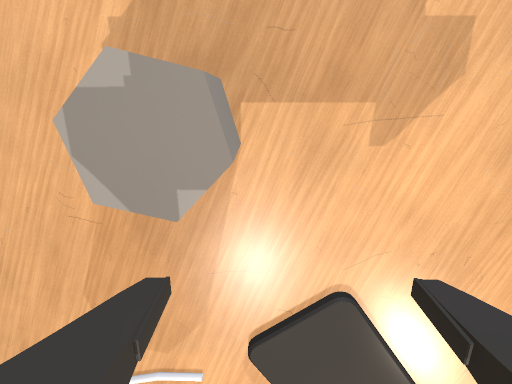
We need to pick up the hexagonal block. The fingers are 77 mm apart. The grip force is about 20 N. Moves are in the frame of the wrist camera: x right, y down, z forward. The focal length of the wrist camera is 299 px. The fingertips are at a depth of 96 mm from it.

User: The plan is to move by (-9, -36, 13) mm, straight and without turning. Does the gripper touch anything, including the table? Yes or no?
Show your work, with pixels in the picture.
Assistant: Path of the gripper's tip: (290, 285) to (261, 174)
Height above the table: 60 mm to 37 mm
After 29 mm, a finger hits the hexagonal block at (156, 207).
Answer: Yes
